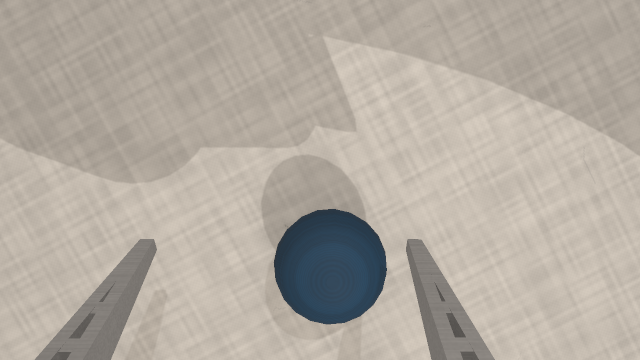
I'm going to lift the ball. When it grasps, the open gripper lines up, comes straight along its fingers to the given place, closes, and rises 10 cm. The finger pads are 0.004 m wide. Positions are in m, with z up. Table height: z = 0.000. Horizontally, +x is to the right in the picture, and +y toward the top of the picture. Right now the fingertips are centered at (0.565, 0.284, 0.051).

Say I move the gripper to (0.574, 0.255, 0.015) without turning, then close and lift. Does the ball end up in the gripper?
No.
